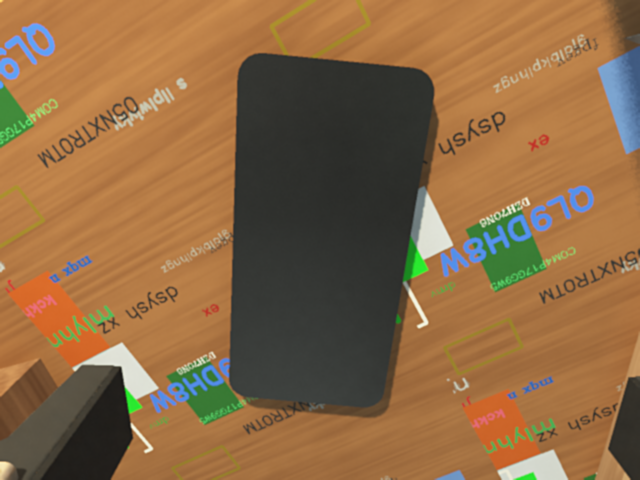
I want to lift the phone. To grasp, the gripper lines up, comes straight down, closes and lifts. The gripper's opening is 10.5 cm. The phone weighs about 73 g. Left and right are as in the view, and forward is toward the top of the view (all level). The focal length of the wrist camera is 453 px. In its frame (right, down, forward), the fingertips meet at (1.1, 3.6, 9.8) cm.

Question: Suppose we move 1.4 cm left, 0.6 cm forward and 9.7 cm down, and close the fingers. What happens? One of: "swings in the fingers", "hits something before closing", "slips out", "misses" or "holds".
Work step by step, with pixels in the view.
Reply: Open fingertips: (190, 232) and (445, 236)
Their height above the table: 0.3 cm
Way in: clear.
The fingers overlap it by 0.6 cm from their tips.
Width at the pads: 7.1 cm
Once gripped, the pads press on it about 5° from head-on.
Weight: about 73 g
Center of mass: (319, 250), 0.7 cm horizontally from the middle of where it's gripped
The pads can hold that.
Answer: holds

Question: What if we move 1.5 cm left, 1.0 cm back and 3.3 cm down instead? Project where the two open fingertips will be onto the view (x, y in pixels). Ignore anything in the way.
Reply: (127, 355) and (487, 362)

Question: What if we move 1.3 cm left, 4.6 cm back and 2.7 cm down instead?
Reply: (146, 463) and (488, 471)

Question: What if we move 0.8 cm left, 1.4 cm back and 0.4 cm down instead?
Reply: (107, 439) and (556, 449)
